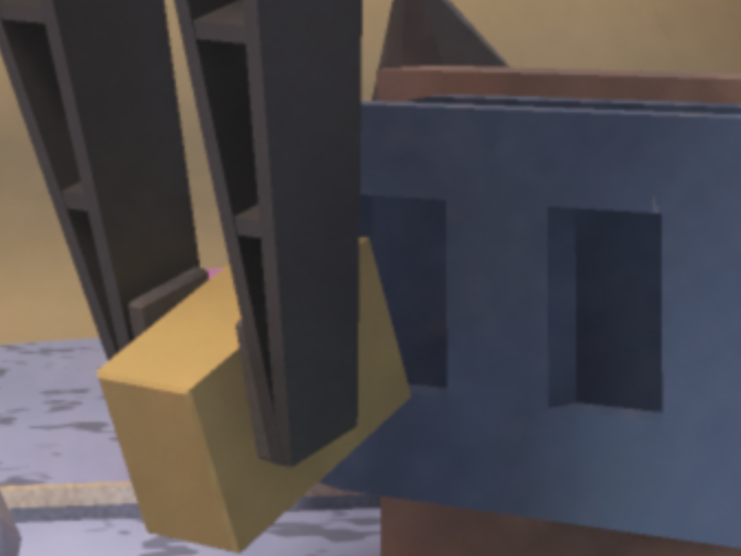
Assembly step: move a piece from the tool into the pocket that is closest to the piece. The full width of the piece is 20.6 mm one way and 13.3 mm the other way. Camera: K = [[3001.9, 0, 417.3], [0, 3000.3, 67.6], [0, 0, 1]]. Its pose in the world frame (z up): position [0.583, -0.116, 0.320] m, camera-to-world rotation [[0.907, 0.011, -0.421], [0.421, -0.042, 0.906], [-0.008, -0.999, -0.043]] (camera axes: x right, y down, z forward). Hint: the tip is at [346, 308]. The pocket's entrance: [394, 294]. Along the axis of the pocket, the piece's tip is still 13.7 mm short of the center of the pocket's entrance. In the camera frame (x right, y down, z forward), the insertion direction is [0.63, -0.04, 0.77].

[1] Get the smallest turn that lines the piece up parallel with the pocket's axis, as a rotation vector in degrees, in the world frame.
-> [-24, 6, 0]
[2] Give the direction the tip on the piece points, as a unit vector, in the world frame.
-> [0.23, 0.88, 0.42]
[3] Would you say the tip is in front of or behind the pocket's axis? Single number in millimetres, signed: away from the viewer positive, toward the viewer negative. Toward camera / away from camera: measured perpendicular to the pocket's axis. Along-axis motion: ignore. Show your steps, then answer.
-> Tip at [346, 308], pocket at [394, 294]
Gap along the axis ≈ 13.7 mm
Pushed straight in, it lands at [422, 296]
Its miss has a component of 27.4 px toward the viewer
Scale that way ≈ 6.6 px/mm
Offset = 27.4 / 6.6 = 4.2 mm
=> -4.2
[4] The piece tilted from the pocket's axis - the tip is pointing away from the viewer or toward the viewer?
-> toward
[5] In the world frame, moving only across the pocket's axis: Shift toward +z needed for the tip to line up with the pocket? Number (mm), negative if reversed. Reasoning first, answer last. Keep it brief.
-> Move toward the bottom of the picture ≈ -0.8 mm, along [0.18, -0.05, -0.98]
Move away from the viewer ≈ 4.1 mm, along [-0.95, 0.24, -0.18]
z: -0.8 × -0.98 + 4.1 × -0.18 = 0.0 mm
=> 0.0
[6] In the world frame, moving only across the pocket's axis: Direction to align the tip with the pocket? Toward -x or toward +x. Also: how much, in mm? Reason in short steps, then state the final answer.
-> Move toward the bottom of the picture ≈ -0.8 mm, along [0.18, -0.05, -0.98]
Move away from the viewer ≈ 4.1 mm, along [-0.95, 0.24, -0.18]
x: -0.8 × 0.18 + 4.1 × -0.95 = -4.0 mm
=> 4.0 mm -x
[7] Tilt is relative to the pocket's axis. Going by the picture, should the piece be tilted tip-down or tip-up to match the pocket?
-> tip-down
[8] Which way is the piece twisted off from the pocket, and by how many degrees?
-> Clockwise, 3°
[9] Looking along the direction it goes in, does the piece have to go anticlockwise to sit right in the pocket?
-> Yes
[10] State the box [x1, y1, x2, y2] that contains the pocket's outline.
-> [343, 193, 447, 397]
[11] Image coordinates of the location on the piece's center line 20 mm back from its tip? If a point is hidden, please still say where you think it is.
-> [237, 402]
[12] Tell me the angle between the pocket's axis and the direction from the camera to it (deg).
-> 40
